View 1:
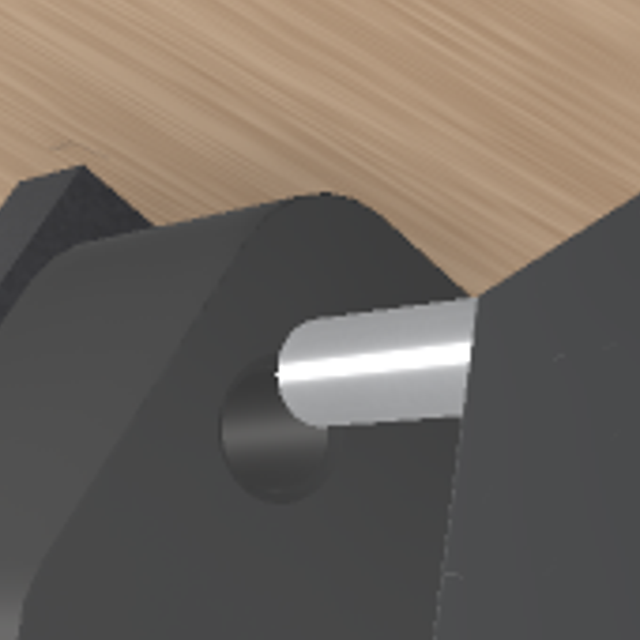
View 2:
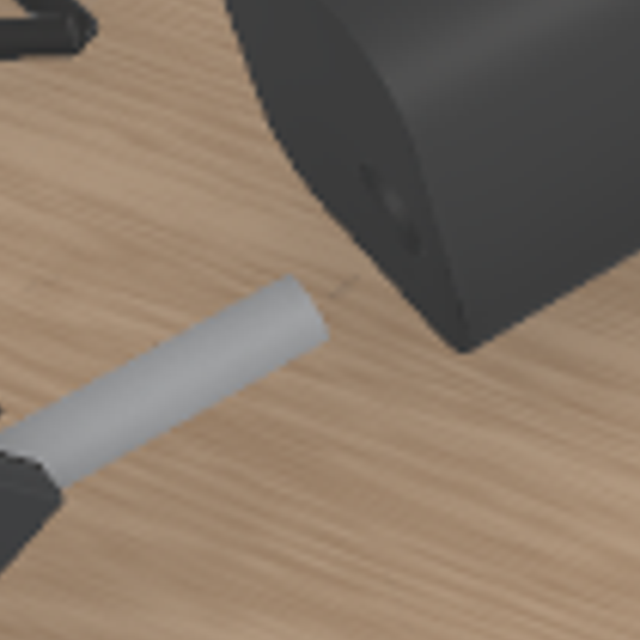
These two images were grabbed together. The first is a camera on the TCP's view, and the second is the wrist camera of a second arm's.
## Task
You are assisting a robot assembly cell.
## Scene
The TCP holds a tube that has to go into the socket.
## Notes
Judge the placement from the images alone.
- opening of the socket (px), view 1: (282,427)
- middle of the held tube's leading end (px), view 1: (321,372)
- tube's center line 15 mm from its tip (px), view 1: (428,360)
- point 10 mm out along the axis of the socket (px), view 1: (343,422)
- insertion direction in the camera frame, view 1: [-0.68, 0.21, 0.70]
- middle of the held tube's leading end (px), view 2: (308,306)
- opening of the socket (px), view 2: (391,209)
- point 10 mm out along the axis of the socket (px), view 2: (320,249)
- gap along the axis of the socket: 16 mm
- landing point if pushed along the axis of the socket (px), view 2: (422,242)
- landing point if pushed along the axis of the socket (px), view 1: (225,384)
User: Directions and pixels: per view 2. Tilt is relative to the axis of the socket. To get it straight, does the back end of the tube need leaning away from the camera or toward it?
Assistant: Toward the camera
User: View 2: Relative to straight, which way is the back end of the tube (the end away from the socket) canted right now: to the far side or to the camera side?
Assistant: Far side
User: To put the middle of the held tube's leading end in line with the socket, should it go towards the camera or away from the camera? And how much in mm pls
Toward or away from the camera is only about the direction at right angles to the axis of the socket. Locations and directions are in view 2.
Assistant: away, 5 mm
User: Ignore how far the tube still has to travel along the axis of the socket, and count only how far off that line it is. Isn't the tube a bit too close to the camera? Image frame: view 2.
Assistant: Yes
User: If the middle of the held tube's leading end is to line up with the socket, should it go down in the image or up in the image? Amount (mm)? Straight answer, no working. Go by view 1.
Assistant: down, 5 mm
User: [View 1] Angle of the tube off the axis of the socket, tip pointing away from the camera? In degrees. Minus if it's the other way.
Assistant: -1.8
